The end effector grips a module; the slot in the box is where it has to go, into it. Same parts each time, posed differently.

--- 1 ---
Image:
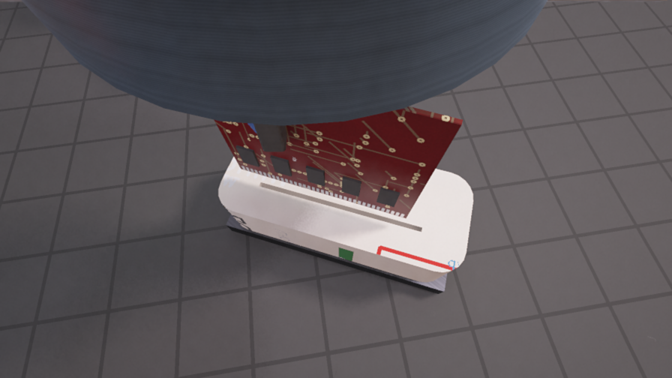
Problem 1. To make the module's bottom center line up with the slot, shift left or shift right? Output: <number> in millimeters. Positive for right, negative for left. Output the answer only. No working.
7.0
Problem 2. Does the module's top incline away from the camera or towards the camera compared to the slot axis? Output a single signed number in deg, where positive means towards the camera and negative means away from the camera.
-1
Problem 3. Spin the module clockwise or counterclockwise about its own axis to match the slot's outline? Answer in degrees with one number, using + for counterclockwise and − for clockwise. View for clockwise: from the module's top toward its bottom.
1
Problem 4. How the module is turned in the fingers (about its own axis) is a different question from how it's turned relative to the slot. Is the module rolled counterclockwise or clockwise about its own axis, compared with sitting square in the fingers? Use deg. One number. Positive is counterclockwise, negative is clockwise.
-18
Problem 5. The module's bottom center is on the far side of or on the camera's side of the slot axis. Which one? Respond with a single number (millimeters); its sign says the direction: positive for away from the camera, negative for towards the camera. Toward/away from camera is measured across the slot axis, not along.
4.2
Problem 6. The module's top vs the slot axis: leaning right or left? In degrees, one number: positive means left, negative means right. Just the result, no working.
-1
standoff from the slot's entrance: 7.5 mm

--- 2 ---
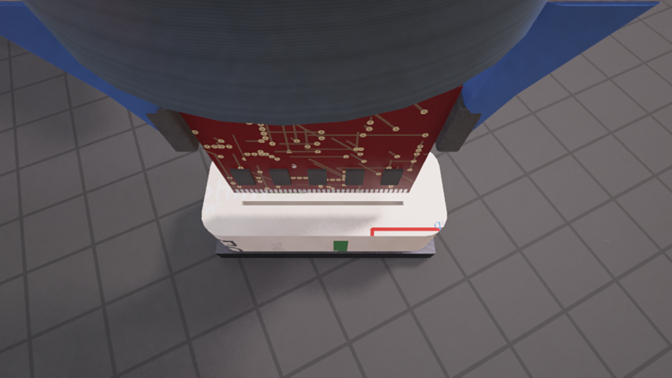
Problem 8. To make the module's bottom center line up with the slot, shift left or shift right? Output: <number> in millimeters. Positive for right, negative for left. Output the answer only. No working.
0.0
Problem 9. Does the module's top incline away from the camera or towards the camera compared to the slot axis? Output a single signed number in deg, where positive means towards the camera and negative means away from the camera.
0
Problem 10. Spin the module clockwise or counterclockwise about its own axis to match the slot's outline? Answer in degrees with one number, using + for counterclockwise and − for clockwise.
0
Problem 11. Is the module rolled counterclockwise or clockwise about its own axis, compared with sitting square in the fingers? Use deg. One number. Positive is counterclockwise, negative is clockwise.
0
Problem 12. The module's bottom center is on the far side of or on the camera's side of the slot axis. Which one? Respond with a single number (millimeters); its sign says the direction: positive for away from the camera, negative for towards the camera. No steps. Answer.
0.0
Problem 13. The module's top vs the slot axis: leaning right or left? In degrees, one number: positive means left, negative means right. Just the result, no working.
0
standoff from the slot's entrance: 12.7 mm

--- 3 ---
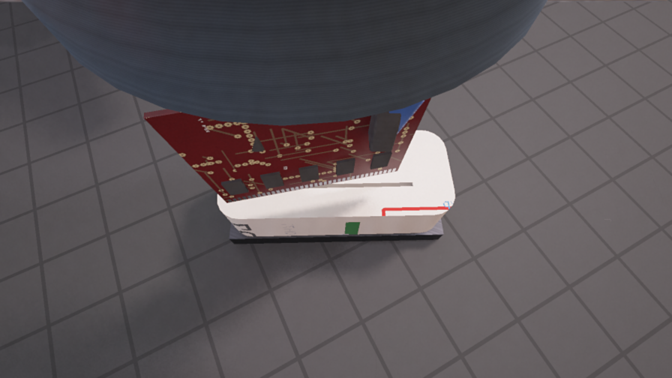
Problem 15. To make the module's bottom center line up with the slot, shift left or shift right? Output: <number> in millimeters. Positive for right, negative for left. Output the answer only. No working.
9.4
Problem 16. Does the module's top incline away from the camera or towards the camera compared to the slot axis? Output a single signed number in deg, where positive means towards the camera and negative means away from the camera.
4
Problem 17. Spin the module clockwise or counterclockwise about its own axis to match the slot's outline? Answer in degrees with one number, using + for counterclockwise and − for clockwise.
-10
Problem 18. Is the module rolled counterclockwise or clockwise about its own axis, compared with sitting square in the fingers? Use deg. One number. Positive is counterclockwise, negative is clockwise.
12
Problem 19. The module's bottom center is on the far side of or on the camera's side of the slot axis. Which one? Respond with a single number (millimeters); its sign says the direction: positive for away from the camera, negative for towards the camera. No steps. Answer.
-5.7
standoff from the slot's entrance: 13.4 mm

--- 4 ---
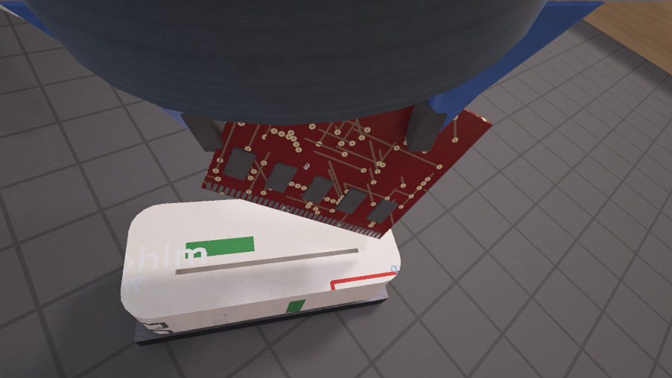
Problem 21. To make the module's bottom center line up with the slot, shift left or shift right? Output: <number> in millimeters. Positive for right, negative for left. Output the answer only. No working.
-5.9
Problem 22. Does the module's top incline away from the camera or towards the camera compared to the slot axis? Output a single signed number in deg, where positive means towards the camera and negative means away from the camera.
-16
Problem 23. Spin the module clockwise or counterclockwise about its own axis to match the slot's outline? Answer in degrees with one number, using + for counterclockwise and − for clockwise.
11
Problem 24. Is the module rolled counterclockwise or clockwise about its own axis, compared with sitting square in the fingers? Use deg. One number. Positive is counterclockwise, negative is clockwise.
6
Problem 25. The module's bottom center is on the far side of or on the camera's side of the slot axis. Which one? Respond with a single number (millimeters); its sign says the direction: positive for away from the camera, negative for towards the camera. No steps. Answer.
11.2
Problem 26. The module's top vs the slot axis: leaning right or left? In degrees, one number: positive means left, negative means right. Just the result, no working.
-15
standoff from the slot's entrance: 21.1 mm

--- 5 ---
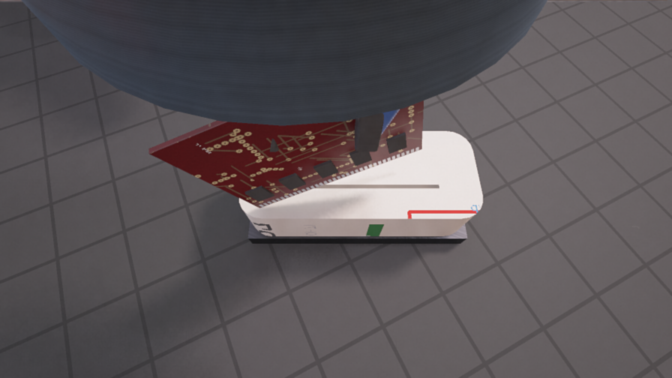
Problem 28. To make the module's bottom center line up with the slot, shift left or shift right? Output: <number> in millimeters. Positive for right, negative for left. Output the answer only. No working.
9.7
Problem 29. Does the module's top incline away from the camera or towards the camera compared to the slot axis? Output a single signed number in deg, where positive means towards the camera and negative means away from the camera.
10
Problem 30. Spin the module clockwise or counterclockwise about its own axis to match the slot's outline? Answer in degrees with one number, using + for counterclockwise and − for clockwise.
-15
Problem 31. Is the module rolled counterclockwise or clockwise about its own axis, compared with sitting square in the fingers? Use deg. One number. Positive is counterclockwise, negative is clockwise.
16
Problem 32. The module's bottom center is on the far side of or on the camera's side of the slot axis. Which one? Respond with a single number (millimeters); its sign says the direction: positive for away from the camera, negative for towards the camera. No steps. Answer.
-2.7
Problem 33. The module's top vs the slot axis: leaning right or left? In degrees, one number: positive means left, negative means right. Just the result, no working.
13
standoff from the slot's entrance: 11.5 mm
